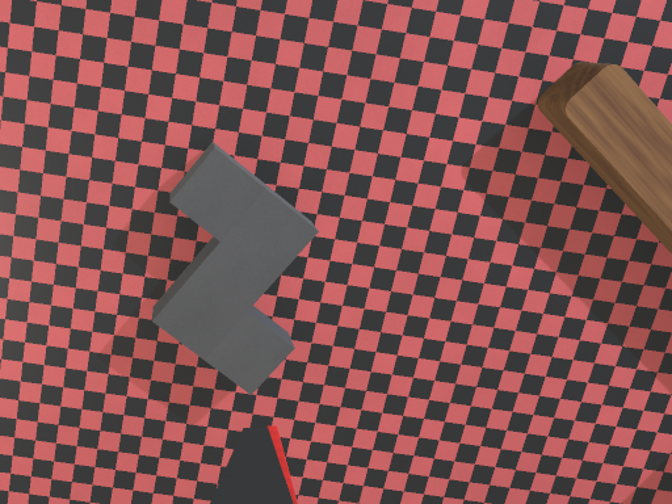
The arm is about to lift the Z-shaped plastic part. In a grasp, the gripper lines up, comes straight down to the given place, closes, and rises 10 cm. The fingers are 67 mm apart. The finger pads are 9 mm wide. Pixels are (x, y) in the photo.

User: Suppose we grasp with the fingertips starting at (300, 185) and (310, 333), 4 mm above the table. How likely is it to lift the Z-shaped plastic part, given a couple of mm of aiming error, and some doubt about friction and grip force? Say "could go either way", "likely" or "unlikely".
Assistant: unlikely
